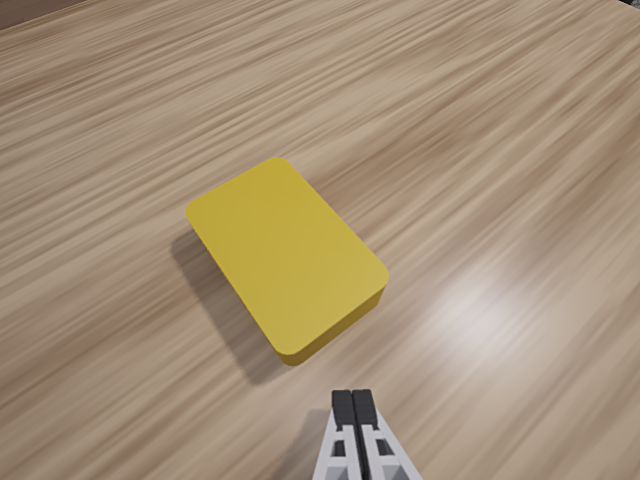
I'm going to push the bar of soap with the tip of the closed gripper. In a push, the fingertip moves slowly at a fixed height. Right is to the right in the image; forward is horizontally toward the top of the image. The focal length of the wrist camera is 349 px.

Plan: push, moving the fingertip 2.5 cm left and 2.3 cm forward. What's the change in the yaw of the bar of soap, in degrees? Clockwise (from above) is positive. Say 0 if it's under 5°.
13

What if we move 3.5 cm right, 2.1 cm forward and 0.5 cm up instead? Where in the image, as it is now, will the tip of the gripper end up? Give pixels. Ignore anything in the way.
[447, 338]

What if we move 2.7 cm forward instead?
[348, 324]

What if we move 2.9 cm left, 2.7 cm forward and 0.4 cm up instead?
[268, 322]
